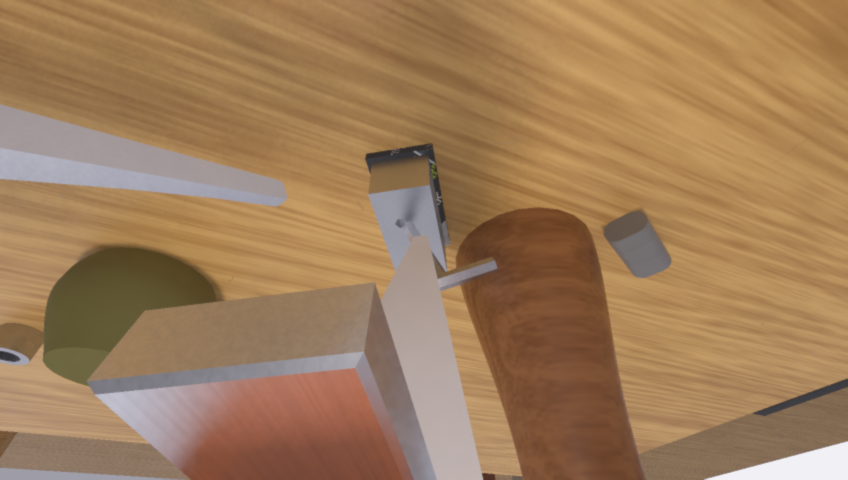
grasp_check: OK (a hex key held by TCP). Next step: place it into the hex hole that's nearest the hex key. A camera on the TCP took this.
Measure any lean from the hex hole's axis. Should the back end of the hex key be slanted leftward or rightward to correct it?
It should be slanted leftward.
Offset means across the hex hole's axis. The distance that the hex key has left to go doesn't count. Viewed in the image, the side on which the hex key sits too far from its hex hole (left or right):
Right
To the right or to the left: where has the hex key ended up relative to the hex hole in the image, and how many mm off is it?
To the right, 2.7 mm
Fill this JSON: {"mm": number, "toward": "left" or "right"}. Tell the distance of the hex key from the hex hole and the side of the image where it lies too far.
{"mm": 2.7, "toward": "right"}
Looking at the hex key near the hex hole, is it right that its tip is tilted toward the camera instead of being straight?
No
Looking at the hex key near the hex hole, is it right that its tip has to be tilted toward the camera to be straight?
Yes
